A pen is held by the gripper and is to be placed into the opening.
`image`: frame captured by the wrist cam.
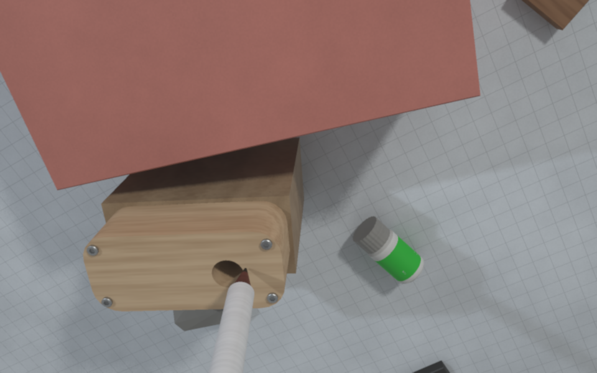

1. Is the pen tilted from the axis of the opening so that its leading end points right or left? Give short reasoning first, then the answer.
Leading end at (245, 268)
50 mm back along its center line: (229, 355)
If it were straight, that would be at (220, 358)
The difference has a component of 7.4 px right
At about 3.25 px/mm, that's 7.4 / 3.25 = 2.3 mm
Its rear end leans asin(2.3 / 50) = 3° that way, so its leading end points left
Answer: left

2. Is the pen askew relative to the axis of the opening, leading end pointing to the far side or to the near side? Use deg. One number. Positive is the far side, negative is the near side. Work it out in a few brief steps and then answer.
Leading end at (245, 268)
50 mm back along its center line: (229, 355)
If it were straight, that would be at (220, 358)
The difference has a component of 5.1 px to the near side
At about 2.49 px/mm, that's 5.1 / 2.49 = 2.0 mm
Its rear end leans asin(2.0 / 50) = 2° that way, so its leading end points to the far side
Answer: 2

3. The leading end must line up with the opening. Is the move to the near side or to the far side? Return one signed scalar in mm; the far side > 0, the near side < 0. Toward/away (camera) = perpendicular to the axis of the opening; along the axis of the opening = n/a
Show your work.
Leading end at (245, 268), opening at (227, 274)
Gap along the axis ≈ 1.2 mm
Pushed straight in, it lands at (246, 267)
Its miss has a component of 11.8 px to the near side
Scale that way ≈ 2.07 px/mm
Offset = 11.8 / 2.07 = 5.7 mm
Answer: 5.7

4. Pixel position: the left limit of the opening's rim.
(212, 269)

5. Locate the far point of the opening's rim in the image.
(224, 286)

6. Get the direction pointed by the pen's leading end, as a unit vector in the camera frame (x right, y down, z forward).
[0.00, -0.38, 0.93]

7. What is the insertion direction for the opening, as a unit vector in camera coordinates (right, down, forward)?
[0.06, -0.40, 0.91]

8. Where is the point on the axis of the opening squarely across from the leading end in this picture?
(227, 275)
